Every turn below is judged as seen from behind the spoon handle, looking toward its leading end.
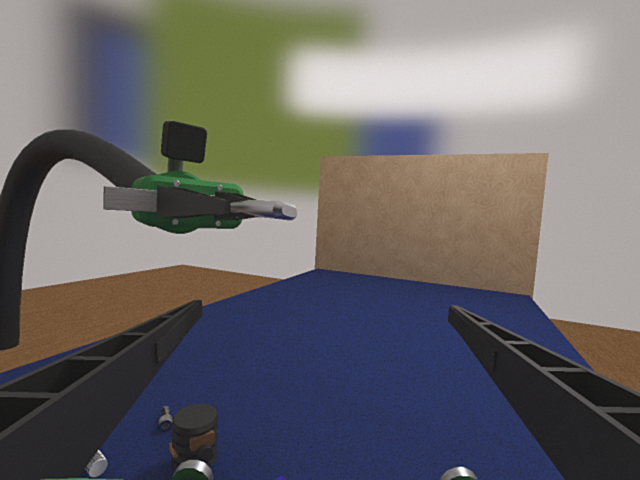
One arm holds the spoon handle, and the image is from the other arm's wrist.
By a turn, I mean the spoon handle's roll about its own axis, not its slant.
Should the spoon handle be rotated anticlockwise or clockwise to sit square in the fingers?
clockwise
